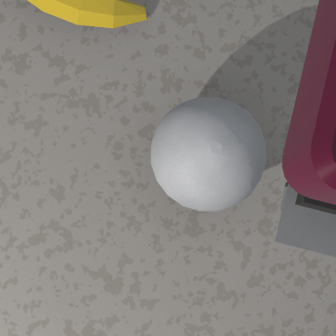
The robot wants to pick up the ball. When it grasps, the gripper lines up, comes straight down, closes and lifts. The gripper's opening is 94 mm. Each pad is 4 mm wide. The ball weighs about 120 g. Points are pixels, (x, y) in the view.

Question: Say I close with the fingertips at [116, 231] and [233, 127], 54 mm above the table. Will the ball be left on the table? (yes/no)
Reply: yes
